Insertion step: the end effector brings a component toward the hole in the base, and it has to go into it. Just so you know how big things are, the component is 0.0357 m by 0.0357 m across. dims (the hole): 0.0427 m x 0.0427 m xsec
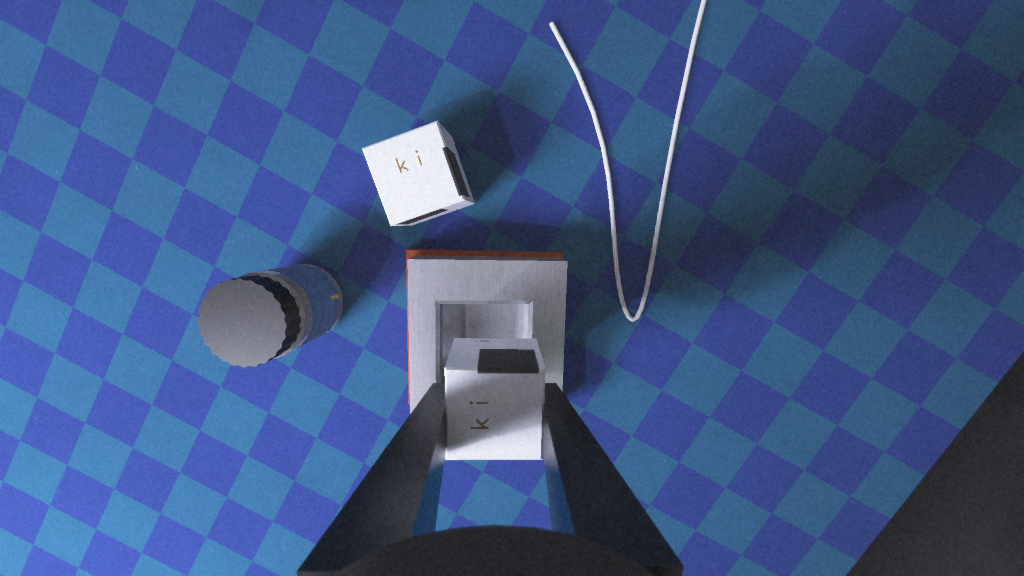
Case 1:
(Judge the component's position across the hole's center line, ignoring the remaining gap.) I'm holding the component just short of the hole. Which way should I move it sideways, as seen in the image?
Left.

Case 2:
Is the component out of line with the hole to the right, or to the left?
right

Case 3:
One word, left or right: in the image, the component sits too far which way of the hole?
right

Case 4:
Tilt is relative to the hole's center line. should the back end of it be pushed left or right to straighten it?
right

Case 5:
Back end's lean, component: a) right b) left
b

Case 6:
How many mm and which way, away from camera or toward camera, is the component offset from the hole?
8 mm away from the camera.

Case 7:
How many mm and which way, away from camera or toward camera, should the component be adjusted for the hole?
8 mm toward the camera.

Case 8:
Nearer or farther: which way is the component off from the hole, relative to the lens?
Farther
